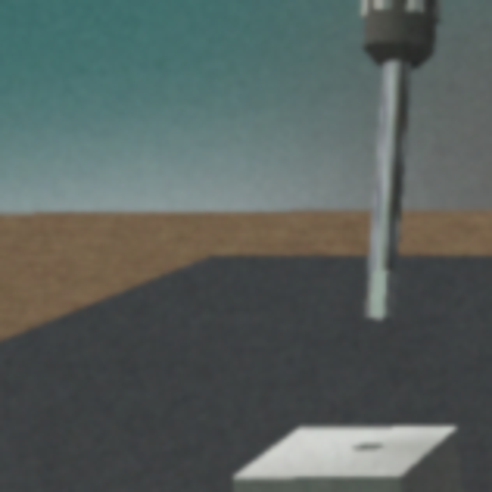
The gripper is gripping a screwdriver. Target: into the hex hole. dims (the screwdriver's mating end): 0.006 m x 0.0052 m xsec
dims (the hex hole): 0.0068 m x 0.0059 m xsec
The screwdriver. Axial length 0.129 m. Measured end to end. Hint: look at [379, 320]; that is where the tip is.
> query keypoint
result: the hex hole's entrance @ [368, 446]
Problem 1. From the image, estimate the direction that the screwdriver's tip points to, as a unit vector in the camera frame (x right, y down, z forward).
[-0.06, 0.95, -0.29]

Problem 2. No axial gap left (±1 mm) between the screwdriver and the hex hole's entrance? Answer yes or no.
No

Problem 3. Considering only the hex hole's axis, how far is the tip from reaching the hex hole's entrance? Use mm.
23.7 mm

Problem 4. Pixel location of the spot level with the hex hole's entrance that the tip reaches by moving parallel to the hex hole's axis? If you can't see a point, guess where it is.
[387, 431]

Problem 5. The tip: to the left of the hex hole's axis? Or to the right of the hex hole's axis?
Right

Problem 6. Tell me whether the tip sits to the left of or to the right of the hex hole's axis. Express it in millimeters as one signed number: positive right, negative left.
4.2

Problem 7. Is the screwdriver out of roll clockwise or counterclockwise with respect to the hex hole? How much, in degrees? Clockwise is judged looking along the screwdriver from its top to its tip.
Unclear from this view: somewhere between 19° clockwise and 32° counterclockwise. A closer look or another angle would help.

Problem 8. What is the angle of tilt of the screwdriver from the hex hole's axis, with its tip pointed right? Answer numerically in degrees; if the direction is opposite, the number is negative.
-9

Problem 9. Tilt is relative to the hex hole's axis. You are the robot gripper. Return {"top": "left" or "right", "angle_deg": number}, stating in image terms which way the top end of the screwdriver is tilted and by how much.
{"top": "right", "angle_deg": 9}

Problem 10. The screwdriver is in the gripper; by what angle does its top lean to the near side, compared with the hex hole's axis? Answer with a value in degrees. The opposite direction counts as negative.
-21

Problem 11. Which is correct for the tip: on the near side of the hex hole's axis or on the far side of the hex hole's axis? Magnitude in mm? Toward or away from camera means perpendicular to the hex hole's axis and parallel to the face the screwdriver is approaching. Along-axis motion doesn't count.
Hard to tell from this view: somewhere between 1.0 mm to the far side and 13.0 mm to the far side. A closer look or another angle would help.
